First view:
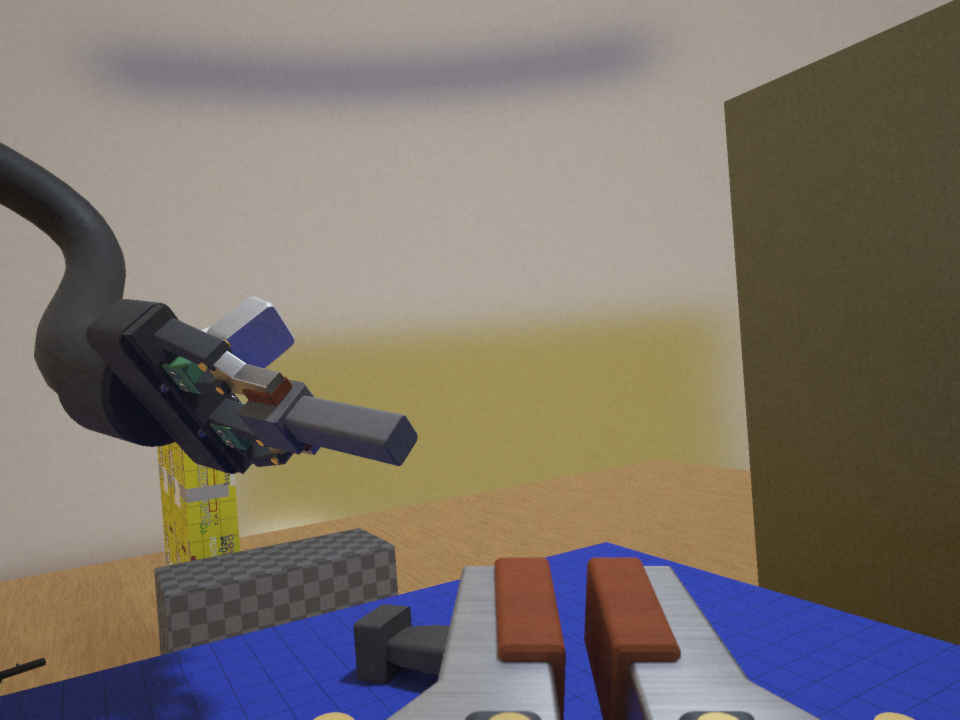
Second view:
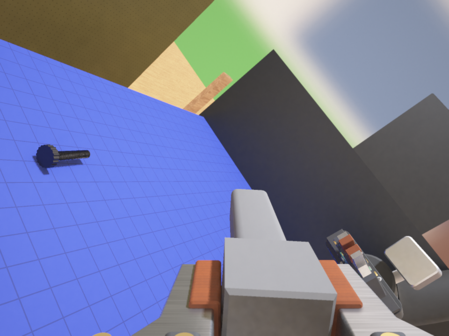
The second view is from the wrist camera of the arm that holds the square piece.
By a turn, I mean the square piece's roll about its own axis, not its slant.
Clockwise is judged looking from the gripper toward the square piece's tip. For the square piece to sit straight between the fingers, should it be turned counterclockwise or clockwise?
Counterclockwise
